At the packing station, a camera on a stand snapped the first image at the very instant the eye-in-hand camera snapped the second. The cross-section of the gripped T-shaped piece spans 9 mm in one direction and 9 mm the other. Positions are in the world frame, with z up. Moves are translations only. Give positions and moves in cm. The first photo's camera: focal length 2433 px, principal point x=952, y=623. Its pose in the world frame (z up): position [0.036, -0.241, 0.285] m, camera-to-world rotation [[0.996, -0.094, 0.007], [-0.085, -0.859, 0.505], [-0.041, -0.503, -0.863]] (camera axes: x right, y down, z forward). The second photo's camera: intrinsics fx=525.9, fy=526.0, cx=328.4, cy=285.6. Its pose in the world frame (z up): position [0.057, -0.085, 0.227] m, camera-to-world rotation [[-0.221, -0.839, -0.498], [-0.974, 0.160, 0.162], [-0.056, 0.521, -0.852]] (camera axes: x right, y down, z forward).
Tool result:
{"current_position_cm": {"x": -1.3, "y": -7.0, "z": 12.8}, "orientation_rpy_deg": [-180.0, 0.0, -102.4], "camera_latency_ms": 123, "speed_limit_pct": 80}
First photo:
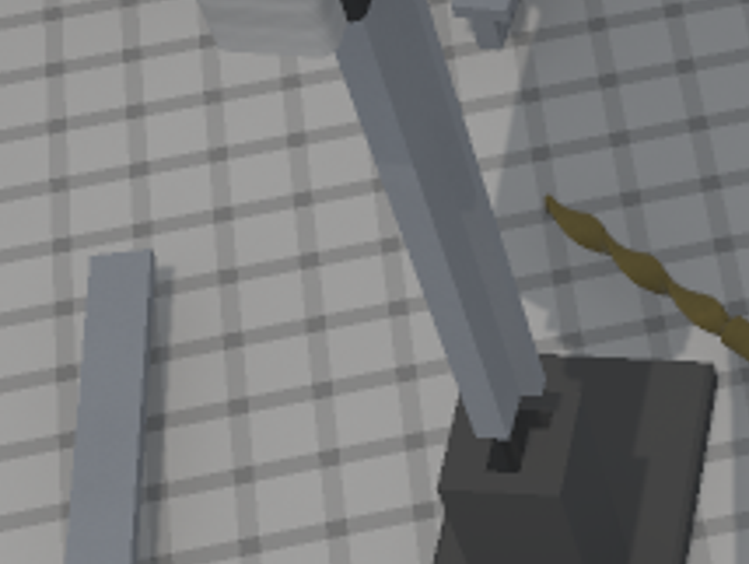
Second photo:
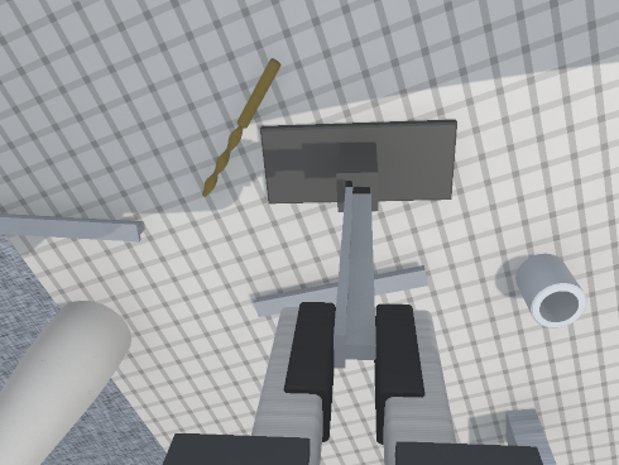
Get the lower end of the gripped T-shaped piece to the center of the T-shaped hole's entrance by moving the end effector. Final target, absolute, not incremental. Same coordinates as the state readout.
{"x": -1.3, "y": -7.0, "z": 12.0}
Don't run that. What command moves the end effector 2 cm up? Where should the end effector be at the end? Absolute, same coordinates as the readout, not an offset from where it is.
{"x": -1.3, "y": -7.0, "z": 14.8}
